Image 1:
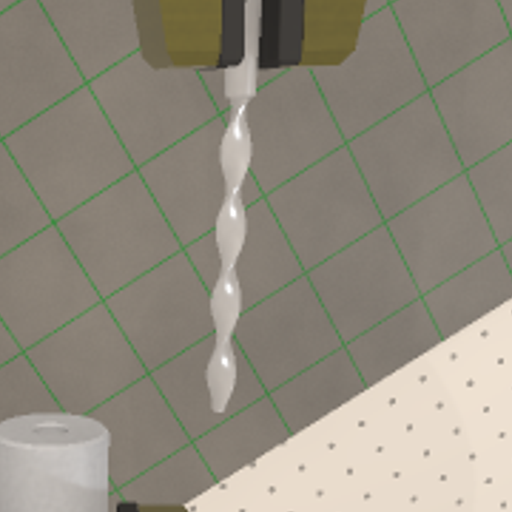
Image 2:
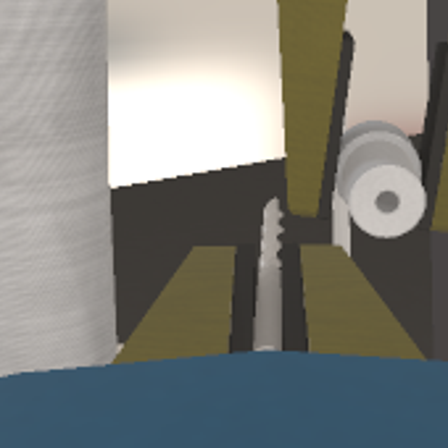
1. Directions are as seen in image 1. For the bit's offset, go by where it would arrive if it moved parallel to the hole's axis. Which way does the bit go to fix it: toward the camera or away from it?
Toward the camera, 3.7 mm.
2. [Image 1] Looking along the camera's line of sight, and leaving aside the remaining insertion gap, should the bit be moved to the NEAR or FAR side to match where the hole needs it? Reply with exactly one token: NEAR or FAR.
NEAR
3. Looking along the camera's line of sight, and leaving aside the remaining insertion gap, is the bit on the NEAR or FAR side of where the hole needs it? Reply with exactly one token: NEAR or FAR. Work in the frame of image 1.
FAR
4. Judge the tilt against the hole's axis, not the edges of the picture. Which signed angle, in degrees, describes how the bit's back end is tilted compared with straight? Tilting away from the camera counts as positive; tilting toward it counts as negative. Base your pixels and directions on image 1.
-3°
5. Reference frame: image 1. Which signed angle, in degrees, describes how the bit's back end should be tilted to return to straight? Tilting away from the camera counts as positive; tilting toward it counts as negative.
+3°
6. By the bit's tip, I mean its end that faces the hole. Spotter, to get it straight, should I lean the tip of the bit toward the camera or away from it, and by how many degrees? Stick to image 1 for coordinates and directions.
Toward the camera, 3°
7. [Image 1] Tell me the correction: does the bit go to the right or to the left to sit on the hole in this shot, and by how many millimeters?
To the left, 17.7 millimeters
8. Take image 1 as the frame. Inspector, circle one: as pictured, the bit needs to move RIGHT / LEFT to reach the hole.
Left
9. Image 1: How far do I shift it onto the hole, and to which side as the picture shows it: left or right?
17.7 mm to the left
